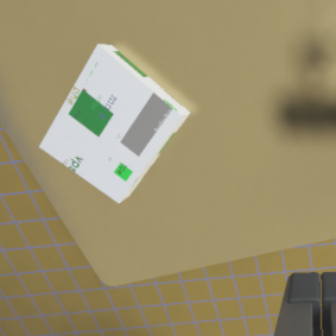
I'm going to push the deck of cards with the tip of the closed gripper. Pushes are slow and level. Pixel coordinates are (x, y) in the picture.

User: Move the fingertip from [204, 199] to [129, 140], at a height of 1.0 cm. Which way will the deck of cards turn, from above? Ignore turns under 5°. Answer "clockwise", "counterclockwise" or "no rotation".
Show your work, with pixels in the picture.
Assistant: In the picture, it goes mostly left.
The center of mass is at [115, 129].
The push's line passes through the center of mass.
Pushing left, through the center of mass, slides it with almost no turn.
Answer: no rotation
